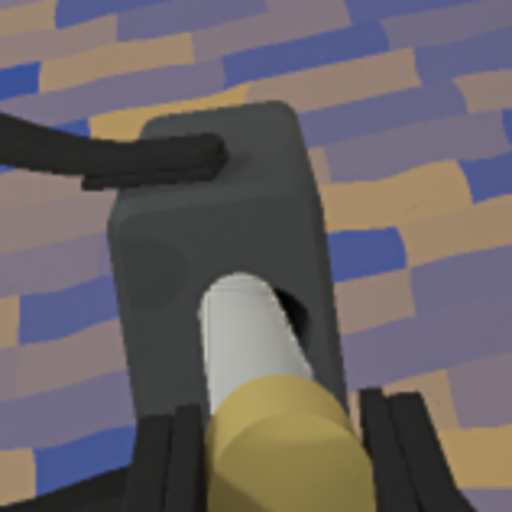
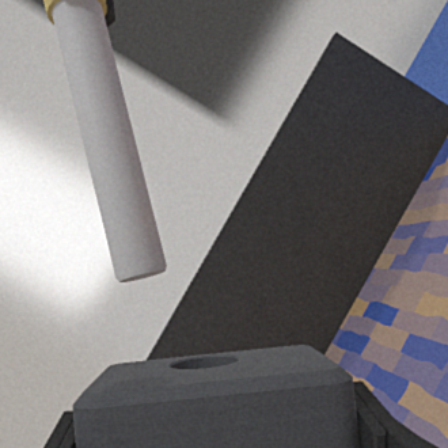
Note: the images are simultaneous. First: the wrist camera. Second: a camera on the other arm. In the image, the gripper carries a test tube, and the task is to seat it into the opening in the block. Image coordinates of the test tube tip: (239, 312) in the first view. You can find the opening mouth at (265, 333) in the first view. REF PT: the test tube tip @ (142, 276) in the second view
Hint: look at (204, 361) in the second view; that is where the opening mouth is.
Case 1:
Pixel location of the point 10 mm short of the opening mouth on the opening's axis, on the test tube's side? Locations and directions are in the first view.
(267, 358)

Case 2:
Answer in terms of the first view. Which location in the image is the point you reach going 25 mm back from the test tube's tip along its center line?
(251, 353)

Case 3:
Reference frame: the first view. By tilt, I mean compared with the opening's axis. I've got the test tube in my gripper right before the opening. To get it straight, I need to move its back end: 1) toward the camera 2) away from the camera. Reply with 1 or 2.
2

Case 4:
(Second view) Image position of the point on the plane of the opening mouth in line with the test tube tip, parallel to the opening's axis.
(151, 369)

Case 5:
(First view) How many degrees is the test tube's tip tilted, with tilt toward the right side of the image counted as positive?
-3°

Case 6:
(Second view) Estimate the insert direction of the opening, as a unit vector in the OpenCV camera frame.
[0.10, 0.99, -0.03]

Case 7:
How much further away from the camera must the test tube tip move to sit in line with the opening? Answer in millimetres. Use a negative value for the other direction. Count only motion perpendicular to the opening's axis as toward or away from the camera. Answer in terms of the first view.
+11

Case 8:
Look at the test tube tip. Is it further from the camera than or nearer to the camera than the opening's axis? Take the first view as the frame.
nearer

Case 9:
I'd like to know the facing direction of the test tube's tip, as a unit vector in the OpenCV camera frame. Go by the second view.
[0.25, 0.96, -0.10]

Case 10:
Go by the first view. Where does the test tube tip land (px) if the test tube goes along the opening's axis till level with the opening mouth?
(238, 267)

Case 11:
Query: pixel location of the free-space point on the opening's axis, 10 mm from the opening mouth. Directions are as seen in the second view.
(200, 315)

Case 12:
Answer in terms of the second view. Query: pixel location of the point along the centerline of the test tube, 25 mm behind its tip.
(115, 166)

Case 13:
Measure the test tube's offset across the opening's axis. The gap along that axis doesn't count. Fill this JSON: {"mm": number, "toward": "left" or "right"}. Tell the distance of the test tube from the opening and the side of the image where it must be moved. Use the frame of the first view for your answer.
{"mm": 4, "toward": "right"}

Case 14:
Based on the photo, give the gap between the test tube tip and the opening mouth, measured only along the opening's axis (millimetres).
20 mm

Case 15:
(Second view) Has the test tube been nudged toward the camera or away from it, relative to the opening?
Toward it

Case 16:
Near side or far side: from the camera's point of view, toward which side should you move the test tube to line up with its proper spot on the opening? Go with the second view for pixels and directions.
Far side
